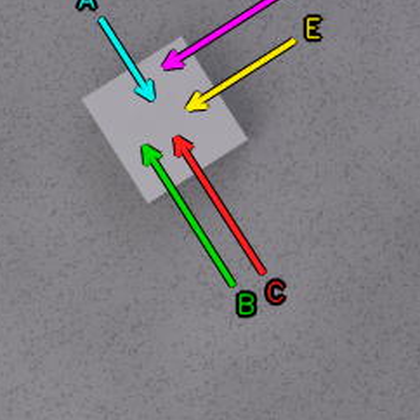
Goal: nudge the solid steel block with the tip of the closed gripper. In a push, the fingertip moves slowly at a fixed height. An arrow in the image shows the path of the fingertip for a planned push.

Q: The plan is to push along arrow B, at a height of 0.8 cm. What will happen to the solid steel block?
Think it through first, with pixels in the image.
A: The push goes from [232, 284] to [145, 147].
In the image, it goes mostly up.
The center of mass is at [167, 123].
The push's line passes left of the center of mass.
Pushing up, left of the center of mass, turns it clockwise.
Answer: It slides, and turns clockwise by about 25° (seen from above).
